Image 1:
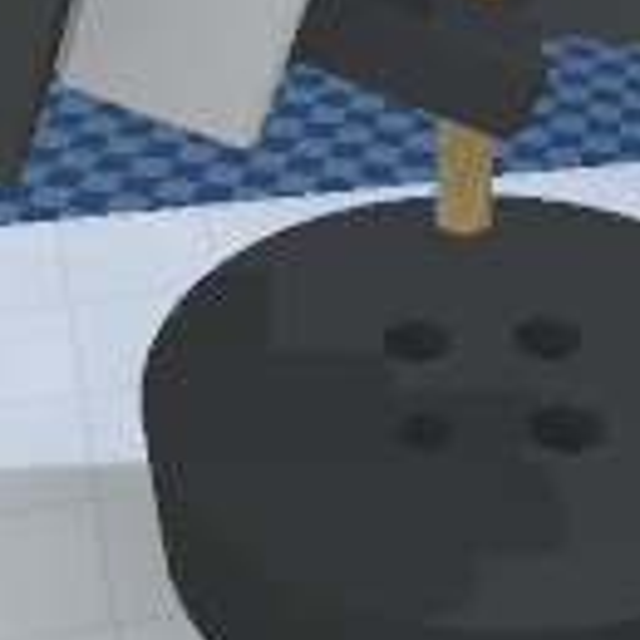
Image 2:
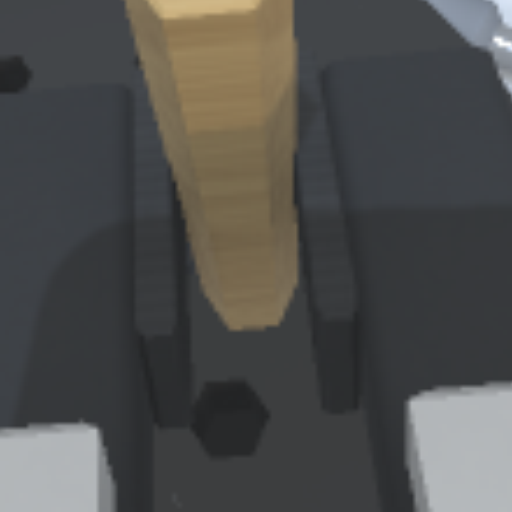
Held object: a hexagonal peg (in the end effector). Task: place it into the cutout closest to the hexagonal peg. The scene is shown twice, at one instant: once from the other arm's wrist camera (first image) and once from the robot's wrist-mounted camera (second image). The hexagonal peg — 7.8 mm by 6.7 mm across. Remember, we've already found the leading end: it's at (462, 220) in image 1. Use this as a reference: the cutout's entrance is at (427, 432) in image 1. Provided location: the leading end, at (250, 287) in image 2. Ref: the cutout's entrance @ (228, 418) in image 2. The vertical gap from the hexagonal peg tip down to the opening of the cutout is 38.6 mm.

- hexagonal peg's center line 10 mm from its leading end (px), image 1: (464, 149)
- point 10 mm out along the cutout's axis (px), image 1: (428, 378)
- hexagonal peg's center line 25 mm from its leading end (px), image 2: (236, 189)
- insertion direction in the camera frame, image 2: [0.08, 0.48, 0.87]
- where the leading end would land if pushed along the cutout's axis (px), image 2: (262, 377)
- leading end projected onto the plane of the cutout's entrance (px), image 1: (455, 449)

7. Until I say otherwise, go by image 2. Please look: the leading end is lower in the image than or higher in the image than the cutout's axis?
higher

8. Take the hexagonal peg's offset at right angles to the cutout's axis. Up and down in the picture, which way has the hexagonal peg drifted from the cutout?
Up

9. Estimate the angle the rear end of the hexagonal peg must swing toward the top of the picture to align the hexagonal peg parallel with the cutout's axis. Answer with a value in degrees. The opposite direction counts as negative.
0

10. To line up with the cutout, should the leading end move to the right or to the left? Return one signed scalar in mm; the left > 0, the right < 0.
3.8

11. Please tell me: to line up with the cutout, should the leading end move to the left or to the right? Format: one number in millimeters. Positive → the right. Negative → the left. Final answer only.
-3.8
